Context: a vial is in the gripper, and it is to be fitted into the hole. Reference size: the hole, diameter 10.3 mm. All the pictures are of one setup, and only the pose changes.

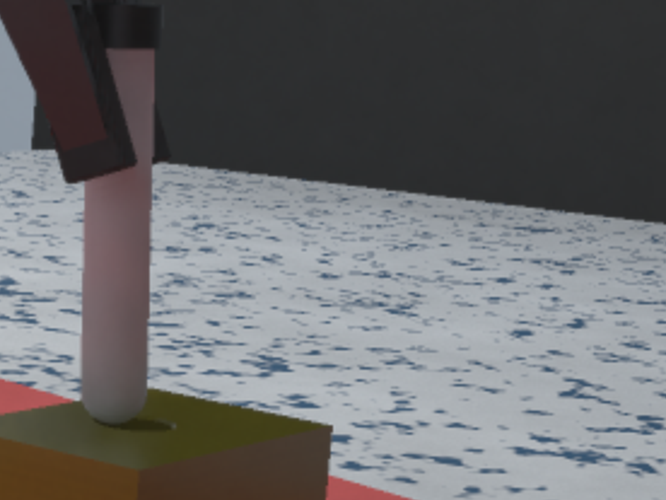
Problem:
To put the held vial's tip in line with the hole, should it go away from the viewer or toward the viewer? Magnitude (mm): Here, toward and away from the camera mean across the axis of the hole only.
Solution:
Away, 2.4 mm
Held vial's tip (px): [113, 422]
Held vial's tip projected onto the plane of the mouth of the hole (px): [113, 424]

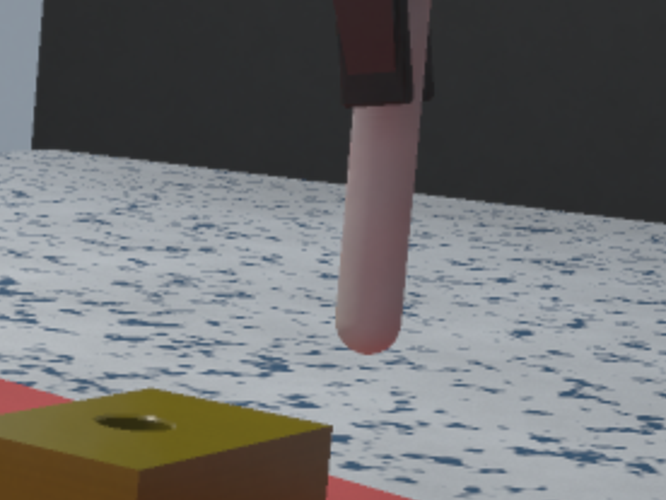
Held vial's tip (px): [365, 353]
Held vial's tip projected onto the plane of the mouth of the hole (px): [357, 441]

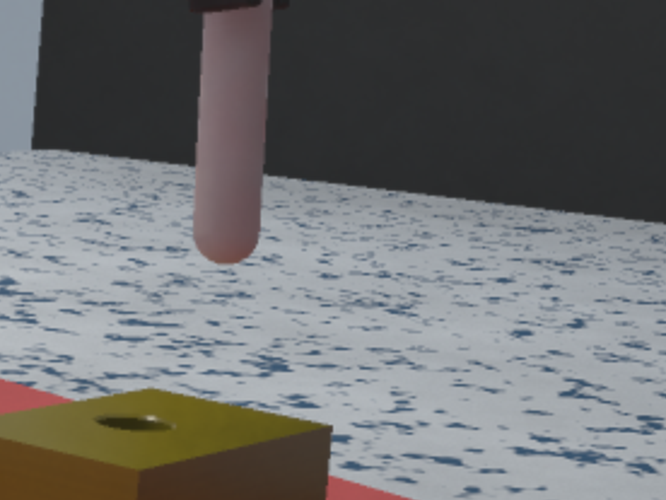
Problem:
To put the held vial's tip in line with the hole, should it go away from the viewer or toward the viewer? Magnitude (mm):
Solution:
Away, 2.5 mm
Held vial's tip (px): [224, 264]
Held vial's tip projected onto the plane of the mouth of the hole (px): [209, 432]

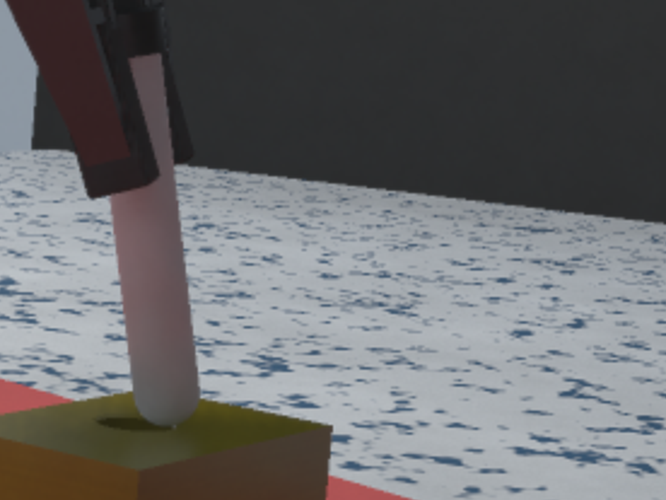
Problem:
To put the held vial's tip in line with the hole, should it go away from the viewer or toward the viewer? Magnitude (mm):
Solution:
Away, 1.0 mm
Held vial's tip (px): [170, 424]
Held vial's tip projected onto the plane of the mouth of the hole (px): [170, 426]

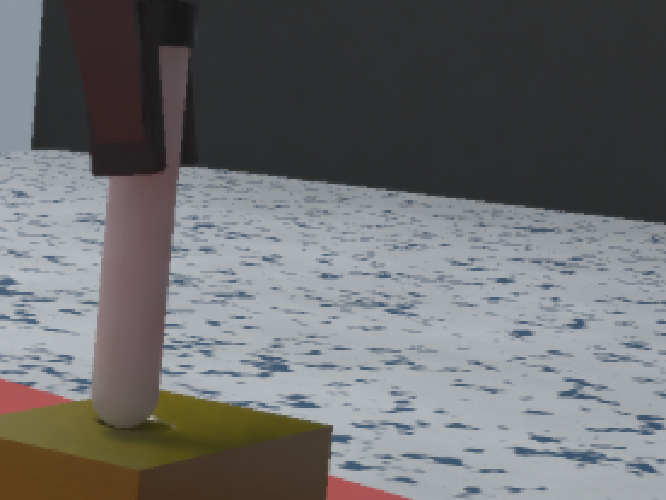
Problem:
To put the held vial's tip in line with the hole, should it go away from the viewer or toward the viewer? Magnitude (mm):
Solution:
Away, 8.3 mm
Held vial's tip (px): [121, 426]
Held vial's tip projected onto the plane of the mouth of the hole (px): [121, 434]

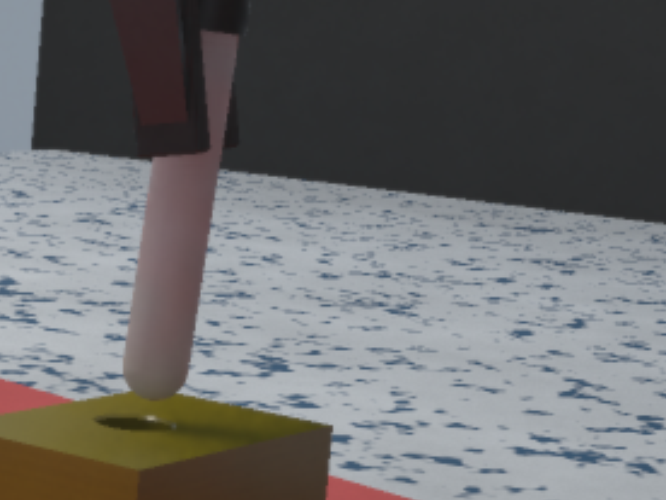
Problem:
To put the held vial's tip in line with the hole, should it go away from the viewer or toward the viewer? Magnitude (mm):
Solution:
Away, 0.5 mm
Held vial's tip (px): [150, 399]
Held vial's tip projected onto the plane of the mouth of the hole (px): [148, 424]
